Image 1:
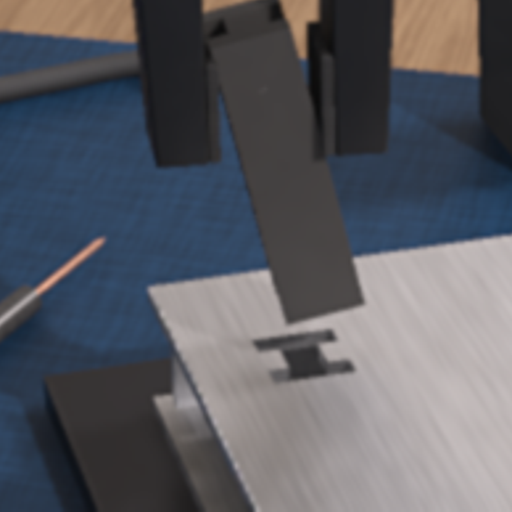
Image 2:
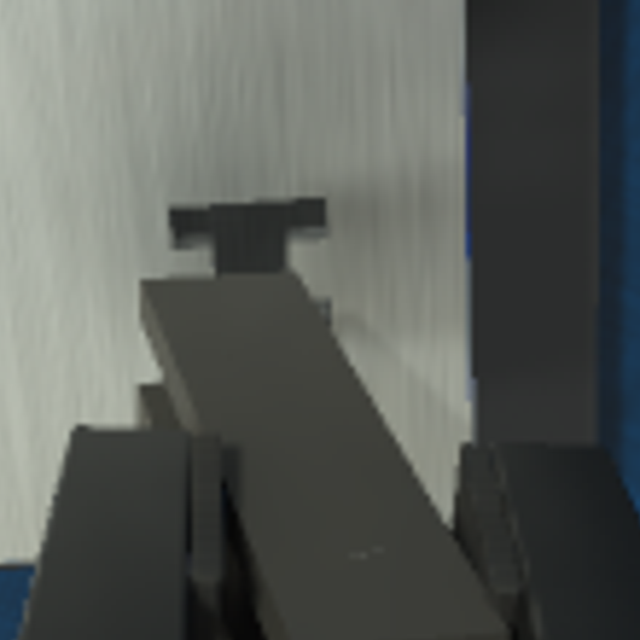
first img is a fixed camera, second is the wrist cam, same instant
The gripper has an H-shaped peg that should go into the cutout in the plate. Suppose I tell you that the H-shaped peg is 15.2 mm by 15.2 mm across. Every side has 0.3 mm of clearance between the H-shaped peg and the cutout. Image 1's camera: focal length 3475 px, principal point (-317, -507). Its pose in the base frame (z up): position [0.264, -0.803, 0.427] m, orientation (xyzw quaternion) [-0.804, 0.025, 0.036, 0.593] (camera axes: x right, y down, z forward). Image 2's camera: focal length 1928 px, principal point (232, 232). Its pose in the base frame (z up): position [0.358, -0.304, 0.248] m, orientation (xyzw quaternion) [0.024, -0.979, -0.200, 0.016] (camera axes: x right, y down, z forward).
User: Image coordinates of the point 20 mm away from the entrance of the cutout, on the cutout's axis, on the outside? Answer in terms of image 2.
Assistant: (259, 364)
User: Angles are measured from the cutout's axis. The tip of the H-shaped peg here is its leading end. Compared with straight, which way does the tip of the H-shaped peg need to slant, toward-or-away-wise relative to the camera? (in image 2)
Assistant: Away from the camera
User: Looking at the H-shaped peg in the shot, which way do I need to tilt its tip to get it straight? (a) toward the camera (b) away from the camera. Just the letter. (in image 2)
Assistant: b
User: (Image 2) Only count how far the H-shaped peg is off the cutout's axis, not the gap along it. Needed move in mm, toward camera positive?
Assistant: 2.4 mm
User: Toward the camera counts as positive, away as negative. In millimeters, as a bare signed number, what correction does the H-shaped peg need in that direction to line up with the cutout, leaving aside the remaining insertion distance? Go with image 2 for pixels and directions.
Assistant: 2.4
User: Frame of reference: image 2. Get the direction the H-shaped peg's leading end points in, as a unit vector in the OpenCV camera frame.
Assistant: [-0.22, -0.40, 0.89]
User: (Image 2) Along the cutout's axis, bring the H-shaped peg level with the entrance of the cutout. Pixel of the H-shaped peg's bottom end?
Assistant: (213, 298)
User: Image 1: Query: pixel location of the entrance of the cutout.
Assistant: (303, 355)
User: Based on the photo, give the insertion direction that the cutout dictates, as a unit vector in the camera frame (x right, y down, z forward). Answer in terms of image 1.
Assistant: [0.09, 0.95, 0.29]
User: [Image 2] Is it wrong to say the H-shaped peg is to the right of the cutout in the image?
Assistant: Yes
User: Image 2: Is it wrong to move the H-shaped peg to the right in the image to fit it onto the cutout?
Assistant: No
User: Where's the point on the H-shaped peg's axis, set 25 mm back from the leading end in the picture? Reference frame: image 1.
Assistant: (287, 179)
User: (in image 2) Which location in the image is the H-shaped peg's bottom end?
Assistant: (215, 346)
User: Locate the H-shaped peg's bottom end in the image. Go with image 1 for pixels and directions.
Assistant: (318, 294)
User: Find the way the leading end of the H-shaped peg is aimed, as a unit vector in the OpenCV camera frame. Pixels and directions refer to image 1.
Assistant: [0.28, 0.92, 0.27]
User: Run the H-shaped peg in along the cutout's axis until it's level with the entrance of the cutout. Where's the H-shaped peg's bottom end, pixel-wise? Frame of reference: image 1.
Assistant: (320, 346)
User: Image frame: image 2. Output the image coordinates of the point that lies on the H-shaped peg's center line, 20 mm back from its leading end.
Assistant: (263, 451)
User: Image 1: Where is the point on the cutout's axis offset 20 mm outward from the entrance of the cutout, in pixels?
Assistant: (299, 261)
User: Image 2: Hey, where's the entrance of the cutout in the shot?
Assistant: (252, 274)
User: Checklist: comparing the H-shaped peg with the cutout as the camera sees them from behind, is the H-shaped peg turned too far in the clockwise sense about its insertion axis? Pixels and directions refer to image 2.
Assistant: Yes
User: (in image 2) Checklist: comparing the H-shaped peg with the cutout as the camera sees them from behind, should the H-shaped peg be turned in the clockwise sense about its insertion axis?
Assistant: No
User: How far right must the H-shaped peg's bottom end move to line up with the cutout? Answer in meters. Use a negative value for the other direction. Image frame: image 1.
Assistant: -0.0033
